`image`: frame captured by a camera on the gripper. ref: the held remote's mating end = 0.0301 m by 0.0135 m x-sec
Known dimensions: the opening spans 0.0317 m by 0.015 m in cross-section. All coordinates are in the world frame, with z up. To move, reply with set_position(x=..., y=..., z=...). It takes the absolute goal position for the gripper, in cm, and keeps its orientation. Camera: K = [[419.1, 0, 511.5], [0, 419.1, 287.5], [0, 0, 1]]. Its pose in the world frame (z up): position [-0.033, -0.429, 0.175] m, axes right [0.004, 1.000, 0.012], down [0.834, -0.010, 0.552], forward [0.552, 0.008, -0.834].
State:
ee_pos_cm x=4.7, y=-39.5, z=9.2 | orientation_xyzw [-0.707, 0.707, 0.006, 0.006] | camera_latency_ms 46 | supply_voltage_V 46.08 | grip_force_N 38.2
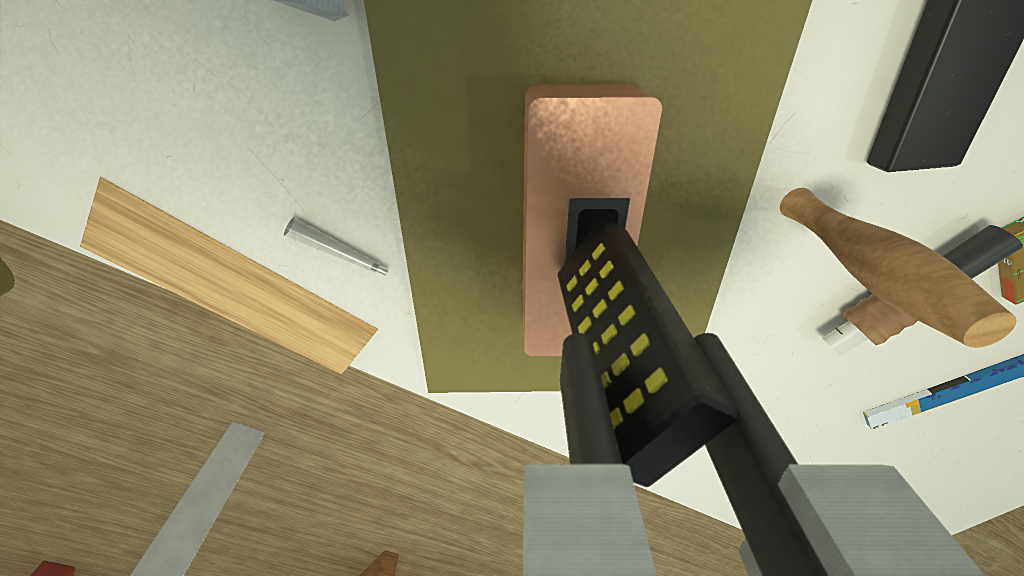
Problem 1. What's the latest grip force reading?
38.2 N
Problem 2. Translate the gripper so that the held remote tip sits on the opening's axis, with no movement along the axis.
set_position(x=4.5, y=-39.4, z=9.2)
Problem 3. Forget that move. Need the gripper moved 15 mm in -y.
set_position(x=4.7, y=-41.0, z=9.2)
